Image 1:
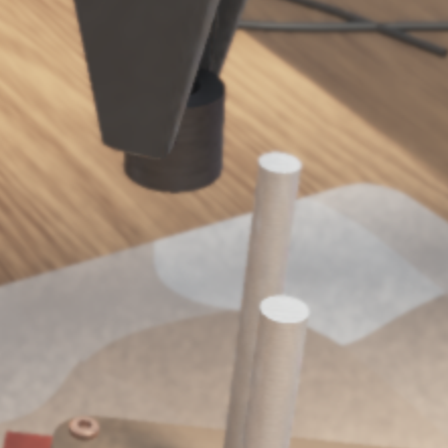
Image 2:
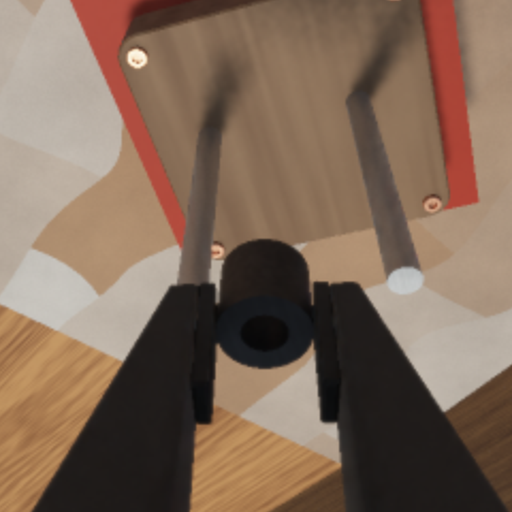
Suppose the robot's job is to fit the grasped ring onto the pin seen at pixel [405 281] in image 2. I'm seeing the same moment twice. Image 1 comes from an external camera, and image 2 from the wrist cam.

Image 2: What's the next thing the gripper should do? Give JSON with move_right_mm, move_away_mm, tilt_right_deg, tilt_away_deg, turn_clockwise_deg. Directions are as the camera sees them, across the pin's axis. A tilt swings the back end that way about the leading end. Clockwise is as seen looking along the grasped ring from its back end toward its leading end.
{"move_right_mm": 22.6, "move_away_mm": 14.0, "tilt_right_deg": 0, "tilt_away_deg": 3, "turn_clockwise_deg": 0}
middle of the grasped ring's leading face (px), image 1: [172, 169]
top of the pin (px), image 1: [279, 162]
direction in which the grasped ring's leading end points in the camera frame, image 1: [0.02, 0.88, 0.47]
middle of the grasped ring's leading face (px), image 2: [265, 273]
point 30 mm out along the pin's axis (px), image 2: [445, 433]
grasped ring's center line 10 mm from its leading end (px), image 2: [264, 318]
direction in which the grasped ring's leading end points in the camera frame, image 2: [0.01, -0.49, 0.87]
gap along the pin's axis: 8.8 mm
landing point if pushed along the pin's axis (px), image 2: [264, 237]
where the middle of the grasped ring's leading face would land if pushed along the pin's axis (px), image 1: [167, 223]

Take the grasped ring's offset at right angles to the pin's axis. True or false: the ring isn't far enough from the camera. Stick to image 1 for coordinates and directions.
True

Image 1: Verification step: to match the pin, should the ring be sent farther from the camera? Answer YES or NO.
YES

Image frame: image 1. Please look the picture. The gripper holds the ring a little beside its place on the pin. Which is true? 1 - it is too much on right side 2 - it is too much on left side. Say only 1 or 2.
2

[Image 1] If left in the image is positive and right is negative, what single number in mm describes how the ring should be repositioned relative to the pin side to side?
-15.2 mm
